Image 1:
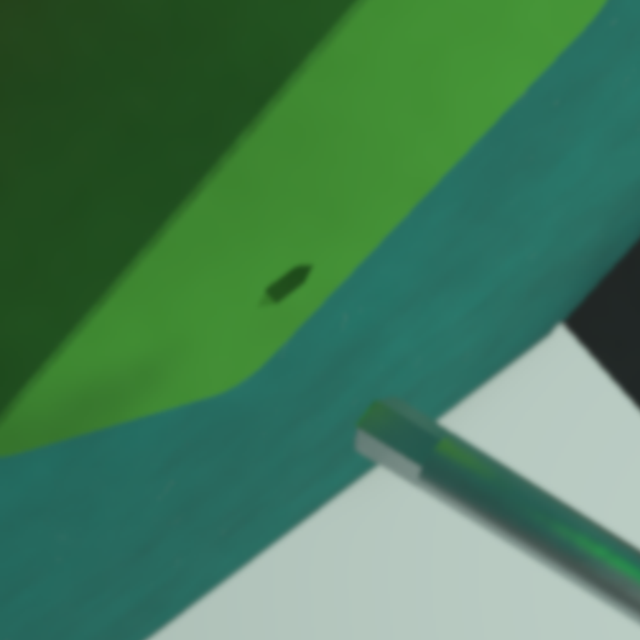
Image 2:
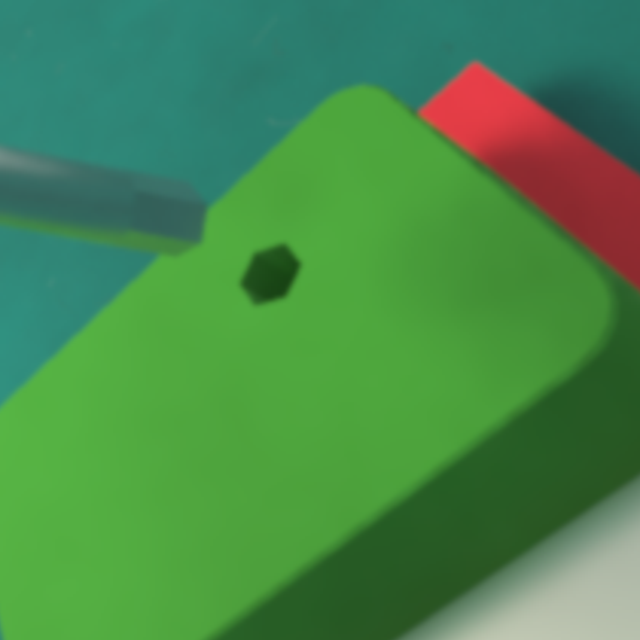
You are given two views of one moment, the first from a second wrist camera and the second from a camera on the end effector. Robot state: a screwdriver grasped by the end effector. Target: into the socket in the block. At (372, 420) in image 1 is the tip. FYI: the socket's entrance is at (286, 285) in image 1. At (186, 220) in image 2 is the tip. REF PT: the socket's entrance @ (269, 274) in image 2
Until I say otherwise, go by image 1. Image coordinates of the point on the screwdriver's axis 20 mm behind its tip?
(503, 502)
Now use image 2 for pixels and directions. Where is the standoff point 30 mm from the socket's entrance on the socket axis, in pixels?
(96, 159)
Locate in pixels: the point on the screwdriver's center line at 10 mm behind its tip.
(112, 206)
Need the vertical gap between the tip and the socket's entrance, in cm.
2.0
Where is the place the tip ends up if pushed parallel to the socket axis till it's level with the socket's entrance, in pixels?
(305, 298)
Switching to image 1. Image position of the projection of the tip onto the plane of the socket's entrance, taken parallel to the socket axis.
(248, 298)
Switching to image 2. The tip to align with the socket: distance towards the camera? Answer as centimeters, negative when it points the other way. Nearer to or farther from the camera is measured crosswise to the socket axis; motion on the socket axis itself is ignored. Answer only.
-0.7
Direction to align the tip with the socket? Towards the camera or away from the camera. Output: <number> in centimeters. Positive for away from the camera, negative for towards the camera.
0.7
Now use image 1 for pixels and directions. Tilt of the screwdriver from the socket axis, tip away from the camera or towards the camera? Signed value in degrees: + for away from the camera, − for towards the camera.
14.8
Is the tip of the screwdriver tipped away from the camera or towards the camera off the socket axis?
away
